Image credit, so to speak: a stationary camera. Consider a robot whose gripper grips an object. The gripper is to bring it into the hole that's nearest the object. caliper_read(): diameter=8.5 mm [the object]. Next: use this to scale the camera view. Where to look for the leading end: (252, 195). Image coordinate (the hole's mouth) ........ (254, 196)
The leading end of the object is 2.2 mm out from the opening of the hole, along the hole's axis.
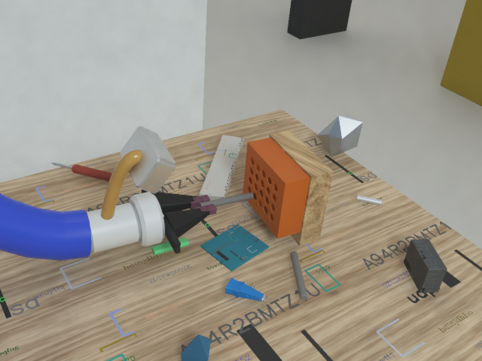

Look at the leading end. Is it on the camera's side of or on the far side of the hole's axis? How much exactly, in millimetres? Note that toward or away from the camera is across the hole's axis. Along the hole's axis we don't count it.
Unclear from this view: probably between 8.0 mm to the camera's side and 5.0 mm to the far side. A closer look or another angle would help.
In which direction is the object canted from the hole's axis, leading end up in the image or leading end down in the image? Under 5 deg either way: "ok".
ok
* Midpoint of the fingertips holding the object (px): (211, 203)
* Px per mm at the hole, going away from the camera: 0.3
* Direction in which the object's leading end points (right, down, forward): [0.89, -0.17, 0.43]
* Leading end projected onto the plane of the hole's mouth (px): (253, 195)
